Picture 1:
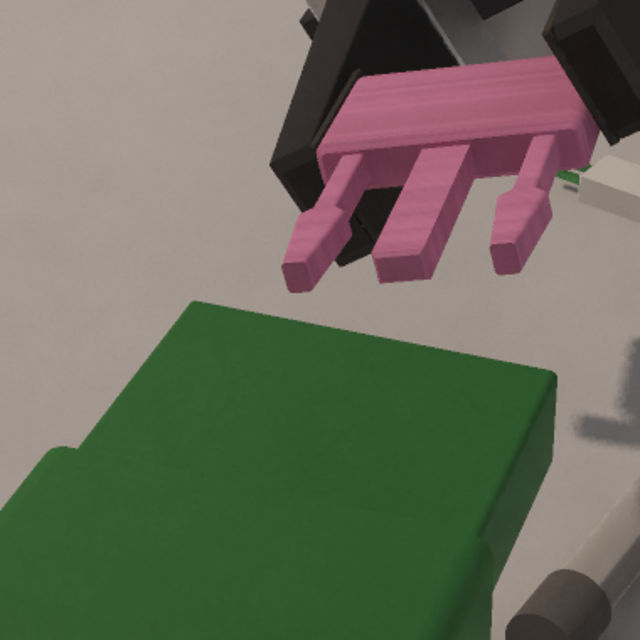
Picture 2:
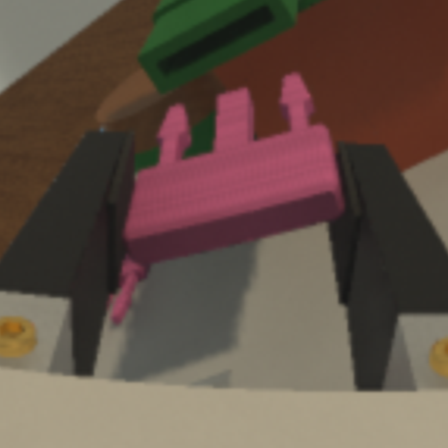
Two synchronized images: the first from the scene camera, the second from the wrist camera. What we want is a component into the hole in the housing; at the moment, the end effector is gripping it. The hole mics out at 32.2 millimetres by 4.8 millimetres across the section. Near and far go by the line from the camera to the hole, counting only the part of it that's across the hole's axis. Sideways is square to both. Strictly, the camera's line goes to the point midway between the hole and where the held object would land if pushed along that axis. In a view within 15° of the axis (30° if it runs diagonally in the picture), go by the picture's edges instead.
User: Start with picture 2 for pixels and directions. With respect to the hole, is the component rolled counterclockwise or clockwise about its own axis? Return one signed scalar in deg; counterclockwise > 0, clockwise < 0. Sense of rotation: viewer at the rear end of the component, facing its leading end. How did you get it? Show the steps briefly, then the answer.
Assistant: Across its leading end, its midline runs from (171, 116) to (300, 80)
Matched to the hole, that would run from (178, 129) to (294, 66)
So it's rolled about 14° clockwise
=> -14
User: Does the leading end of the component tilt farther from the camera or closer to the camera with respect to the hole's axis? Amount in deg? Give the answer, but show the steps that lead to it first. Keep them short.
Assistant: If it were straight, the component would be seen about 26° from end-on
It's seen about 24° from end-on
Its rear end leans 26 - 24 = 2° closer to the camera, so its leading end points farther from the camera
=> 2° farther
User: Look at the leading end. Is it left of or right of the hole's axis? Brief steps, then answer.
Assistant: Leading end at (235, 98), hole at (214, 42)
Gap along the axis ≈ 29.2 mm
Pushed straight in, it lands at (248, 46)
Its miss has a component of 34.0 px right
Scale that way ≈ 4.13 px/mm
Offset = 34.0 / 4.13 = 8.2 mm
=> Right
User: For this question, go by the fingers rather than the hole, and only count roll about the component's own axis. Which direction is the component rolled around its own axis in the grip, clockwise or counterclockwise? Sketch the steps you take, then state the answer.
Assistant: Across its leading end, its midline runs from (171, 116) to (300, 80)
Square in the fingers, that would run from (168, 95) to (303, 101)
So it's rolled about 20° counterclockwise
=> Counterclockwise
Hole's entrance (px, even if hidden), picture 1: (370, 382)
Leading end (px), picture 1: (400, 268)
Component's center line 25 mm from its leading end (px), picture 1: (445, 169)
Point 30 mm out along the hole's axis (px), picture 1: (458, 237)
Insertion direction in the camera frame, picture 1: [-0.24, 0.50, -0.84]
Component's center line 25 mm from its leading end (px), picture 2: (234, 155)
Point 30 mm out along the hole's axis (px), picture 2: (195, 94)
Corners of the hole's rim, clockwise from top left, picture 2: (154, 63), (266, 3), (276, 19), (165, 78)
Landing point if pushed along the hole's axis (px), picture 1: (309, 410)
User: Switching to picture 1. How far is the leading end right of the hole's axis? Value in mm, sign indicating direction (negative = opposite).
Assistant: -3.8
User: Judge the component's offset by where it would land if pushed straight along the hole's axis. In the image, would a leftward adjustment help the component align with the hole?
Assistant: No
